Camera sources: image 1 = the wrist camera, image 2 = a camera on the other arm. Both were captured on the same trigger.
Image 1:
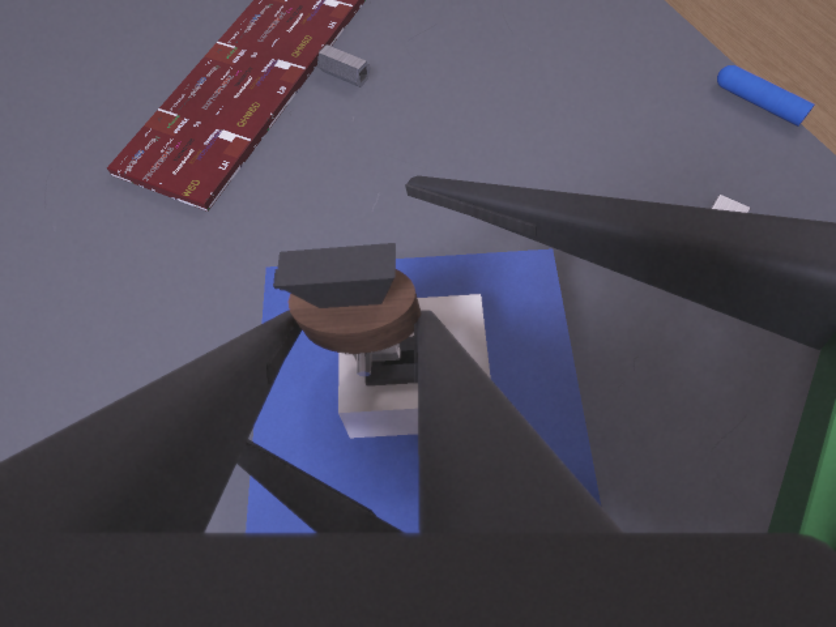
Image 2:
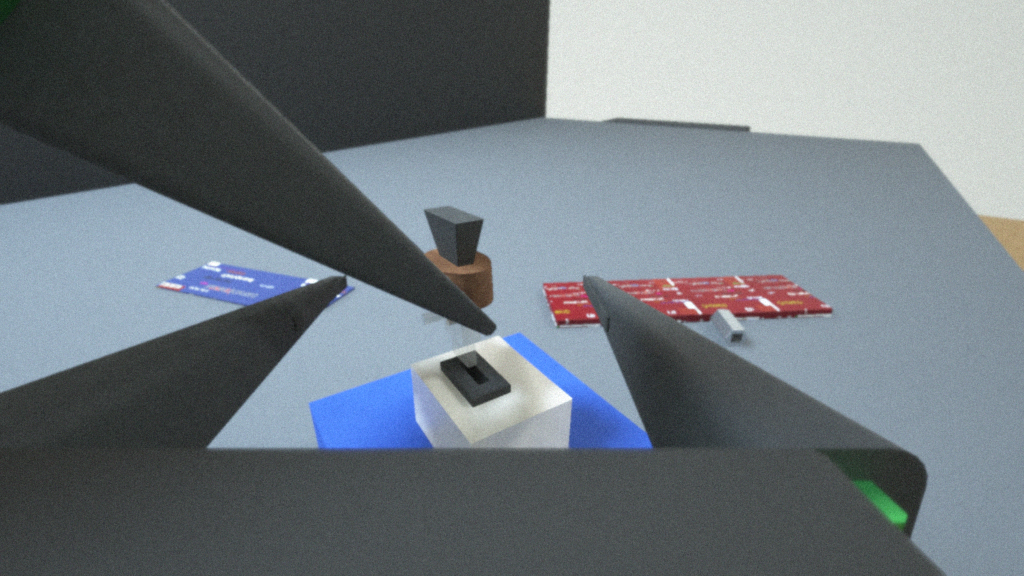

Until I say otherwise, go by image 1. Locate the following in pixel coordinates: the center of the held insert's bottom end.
(378, 356)

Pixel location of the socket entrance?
(404, 357)

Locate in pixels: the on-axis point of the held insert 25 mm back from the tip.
(361, 318)

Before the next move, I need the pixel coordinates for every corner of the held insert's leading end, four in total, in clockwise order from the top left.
(358, 352), (399, 350), (399, 360), (358, 362)

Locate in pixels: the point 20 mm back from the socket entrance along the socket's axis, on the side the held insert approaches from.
(400, 327)

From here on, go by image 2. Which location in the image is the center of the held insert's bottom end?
(464, 358)

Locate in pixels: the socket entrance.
(474, 371)

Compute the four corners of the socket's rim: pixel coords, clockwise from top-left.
(458, 363), (469, 359), (490, 380), (478, 385)

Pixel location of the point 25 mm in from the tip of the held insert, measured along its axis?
(458, 292)

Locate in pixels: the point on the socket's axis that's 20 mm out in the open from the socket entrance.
(472, 320)

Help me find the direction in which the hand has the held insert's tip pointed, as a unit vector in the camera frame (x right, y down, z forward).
[0.05, 0.94, 0.34]

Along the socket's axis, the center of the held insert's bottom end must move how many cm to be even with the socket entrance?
0.08 cm

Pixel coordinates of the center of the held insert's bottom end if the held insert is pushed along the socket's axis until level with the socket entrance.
(464, 360)

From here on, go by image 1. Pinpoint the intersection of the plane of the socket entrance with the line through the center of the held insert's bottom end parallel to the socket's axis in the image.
(379, 357)

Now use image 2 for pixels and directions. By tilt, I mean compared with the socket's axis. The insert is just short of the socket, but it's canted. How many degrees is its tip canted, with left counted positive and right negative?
-2°

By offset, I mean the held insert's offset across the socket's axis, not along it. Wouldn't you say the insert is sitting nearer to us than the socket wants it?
No

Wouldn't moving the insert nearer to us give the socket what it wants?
Yes

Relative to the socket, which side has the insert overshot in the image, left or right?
Left

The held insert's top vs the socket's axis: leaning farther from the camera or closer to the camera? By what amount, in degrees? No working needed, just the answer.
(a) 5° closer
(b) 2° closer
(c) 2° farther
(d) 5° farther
d

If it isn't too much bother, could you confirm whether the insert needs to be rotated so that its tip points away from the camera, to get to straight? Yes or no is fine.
Yes
